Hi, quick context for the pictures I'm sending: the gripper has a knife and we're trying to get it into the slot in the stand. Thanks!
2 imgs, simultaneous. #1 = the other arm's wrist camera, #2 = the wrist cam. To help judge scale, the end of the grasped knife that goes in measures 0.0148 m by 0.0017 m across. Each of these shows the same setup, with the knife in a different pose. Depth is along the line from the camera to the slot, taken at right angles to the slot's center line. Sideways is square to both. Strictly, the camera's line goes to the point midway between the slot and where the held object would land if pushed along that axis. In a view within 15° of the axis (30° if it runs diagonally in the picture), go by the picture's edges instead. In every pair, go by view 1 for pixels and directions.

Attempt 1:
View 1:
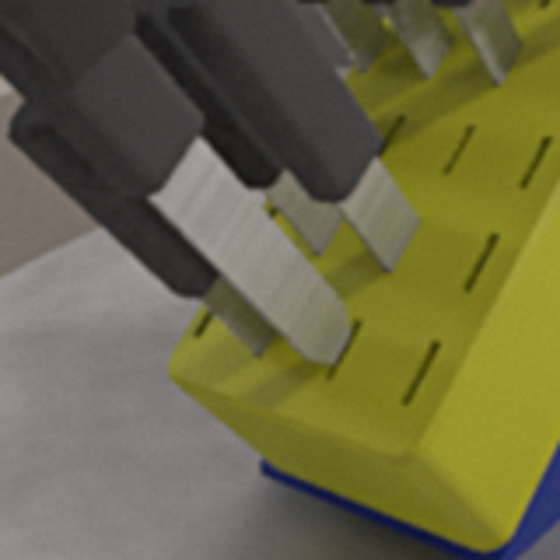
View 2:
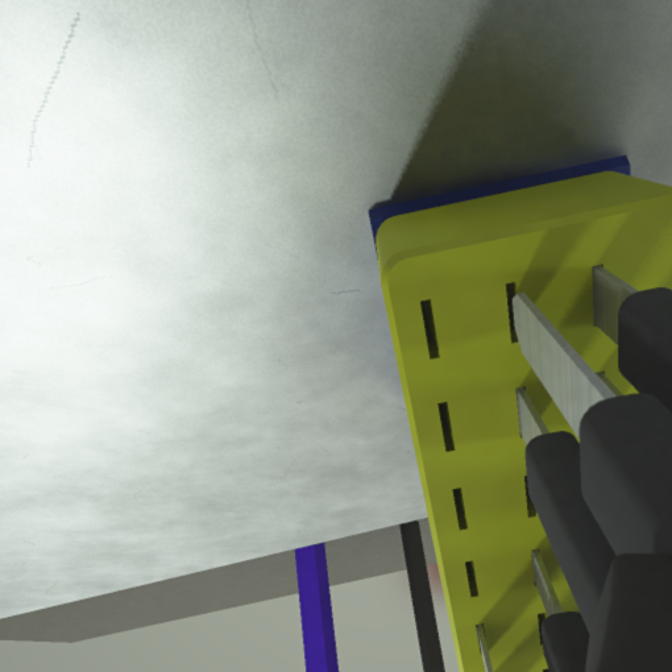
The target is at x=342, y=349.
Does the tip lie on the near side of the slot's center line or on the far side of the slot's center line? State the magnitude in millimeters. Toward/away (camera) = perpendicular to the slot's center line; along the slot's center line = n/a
0.4 mm to the far side
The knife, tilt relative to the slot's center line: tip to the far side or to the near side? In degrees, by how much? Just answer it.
0°
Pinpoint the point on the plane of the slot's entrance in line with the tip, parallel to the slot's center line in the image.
x=341, y=349
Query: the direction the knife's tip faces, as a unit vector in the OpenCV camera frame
[0.42, 0.42, 0.81]

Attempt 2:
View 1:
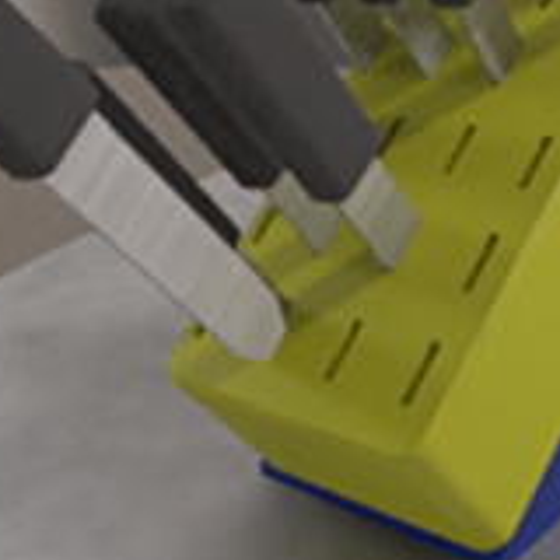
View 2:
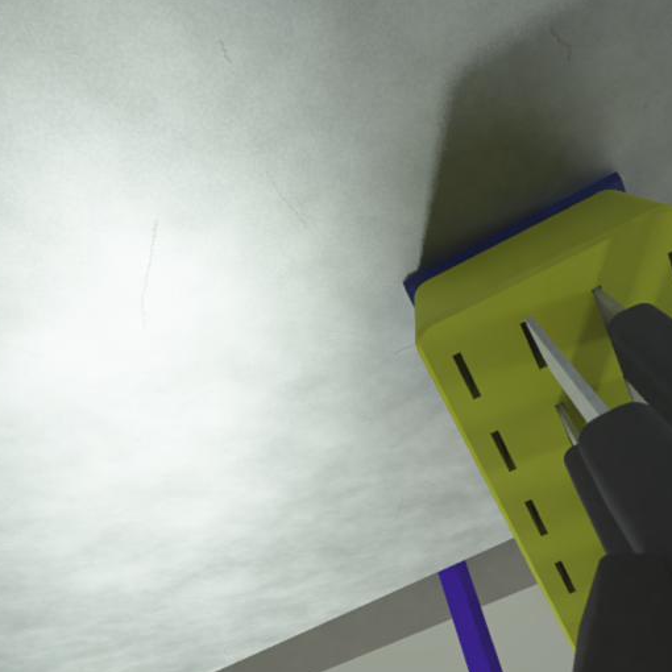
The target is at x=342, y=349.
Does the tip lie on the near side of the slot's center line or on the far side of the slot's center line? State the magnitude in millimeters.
3.7 mm to the near side
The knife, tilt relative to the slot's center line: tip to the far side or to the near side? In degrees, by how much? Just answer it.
2° to the near side
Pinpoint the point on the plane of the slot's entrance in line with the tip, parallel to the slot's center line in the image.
x=320, y=388
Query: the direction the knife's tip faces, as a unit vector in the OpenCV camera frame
[0.44, 0.42, 0.79]

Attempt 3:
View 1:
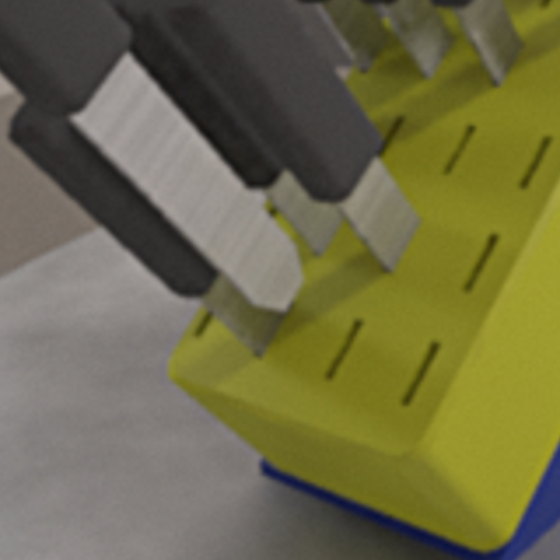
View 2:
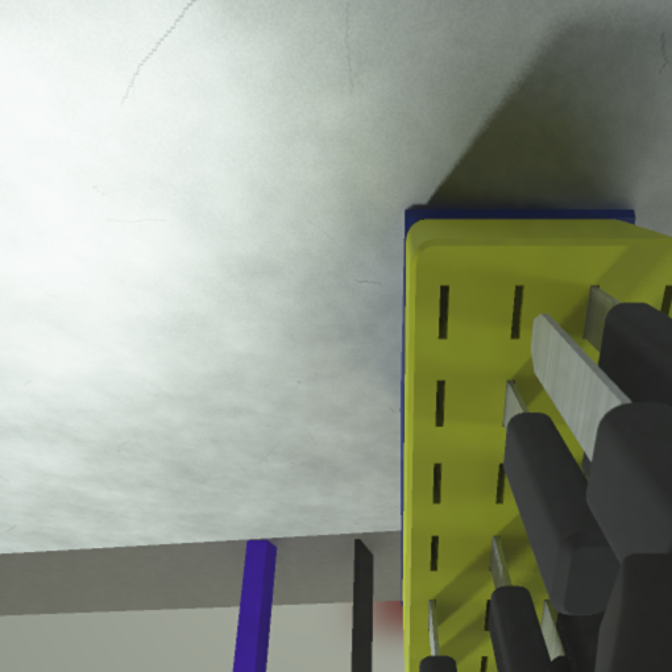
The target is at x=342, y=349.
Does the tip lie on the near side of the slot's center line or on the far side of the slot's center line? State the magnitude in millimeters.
0.0 mm
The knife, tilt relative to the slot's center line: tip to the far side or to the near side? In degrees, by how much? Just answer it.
0°
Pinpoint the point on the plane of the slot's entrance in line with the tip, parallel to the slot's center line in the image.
x=342, y=349
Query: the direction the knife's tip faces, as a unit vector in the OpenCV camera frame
[0.42, 0.42, 0.81]

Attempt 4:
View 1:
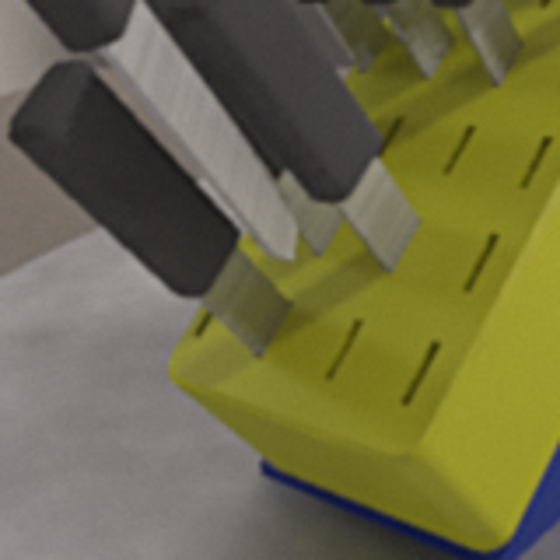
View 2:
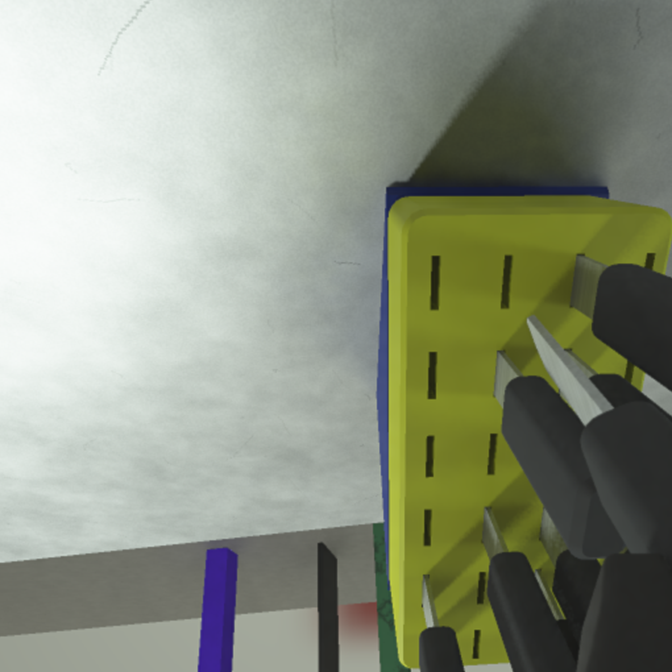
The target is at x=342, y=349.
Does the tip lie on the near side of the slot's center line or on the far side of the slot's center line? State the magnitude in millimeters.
3.0 mm to the far side
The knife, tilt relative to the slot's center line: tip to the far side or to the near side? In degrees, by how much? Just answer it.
4° to the far side
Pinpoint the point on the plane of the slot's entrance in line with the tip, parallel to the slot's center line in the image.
x=358, y=321
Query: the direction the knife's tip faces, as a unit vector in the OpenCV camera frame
[0.35, 0.40, 0.85]
